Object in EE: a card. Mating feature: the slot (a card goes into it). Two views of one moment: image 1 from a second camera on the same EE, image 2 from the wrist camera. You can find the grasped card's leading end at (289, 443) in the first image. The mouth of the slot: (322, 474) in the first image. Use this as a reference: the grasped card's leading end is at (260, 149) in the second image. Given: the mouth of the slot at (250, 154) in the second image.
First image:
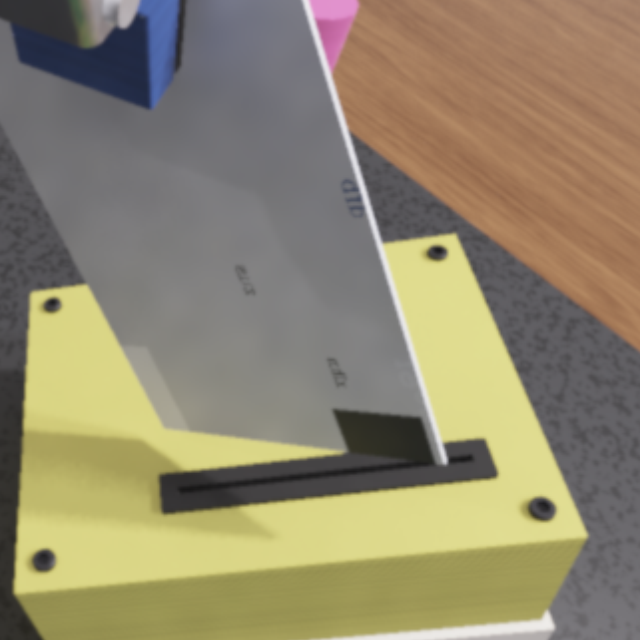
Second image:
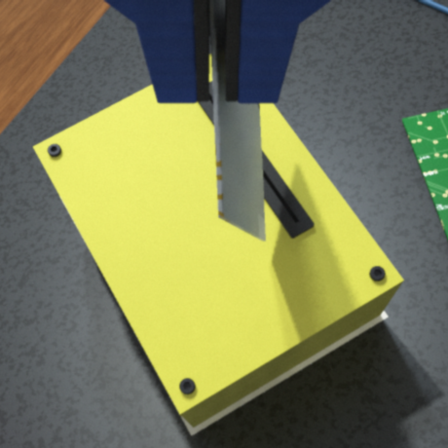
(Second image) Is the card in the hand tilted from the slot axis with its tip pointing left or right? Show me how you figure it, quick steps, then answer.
Tip at (260, 149)
50 mm back along its center line: (240, 105)
If it were straight, that would be at (260, 31)
The difference has a component of 21.2 px left
At about 4.62 px/mm, that's 21.2 / 4.62 = 4.6 mm
Its rear end leans asin(4.6 / 50) = 5° that way, so its tip points right
Answer: right
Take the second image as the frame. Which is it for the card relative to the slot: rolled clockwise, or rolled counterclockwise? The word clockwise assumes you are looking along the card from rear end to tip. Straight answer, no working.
clockwise
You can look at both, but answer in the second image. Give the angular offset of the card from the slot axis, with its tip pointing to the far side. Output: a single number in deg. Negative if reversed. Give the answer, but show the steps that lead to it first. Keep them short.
Tip at (260, 149)
50 mm back along its center line: (240, 105)
If it were straight, that would be at (260, 31)
The difference has a component of 64.0 px to the near side
At about 3.84 px/mm, that's 64.0 / 3.84 = 16.7 mm
Its rear end leans asin(16.7 / 50) = 20° that way, so its tip points to the far side
Answer: 20
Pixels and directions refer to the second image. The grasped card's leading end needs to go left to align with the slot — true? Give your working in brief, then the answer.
Tip at (260, 149), slot at (250, 154)
Gap along the axis ≈ 11.9 mm
Pushed straight in, it lands at (260, 169)
Its miss has a component of 9.6 px right
Scale that way ≈ 3.21 px/mm
Offset = 9.6 / 3.21 = 3.0 mm
Answer: yes
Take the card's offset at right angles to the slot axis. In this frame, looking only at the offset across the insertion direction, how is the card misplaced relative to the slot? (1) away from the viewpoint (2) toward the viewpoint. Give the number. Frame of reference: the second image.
2
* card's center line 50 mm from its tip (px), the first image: (187, 209)
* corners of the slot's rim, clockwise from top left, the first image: (182, 486), (466, 455), (469, 461), (182, 493)
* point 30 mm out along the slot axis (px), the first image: (325, 378)
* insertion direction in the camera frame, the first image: [0.16, 0.66, 0.73]
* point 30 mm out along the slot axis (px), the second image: (248, 98)
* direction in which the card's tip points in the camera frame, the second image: [0.15, 0.01, 0.99]
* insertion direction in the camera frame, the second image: [0.06, 0.34, 0.94]
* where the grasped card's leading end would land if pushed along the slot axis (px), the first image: (290, 477)
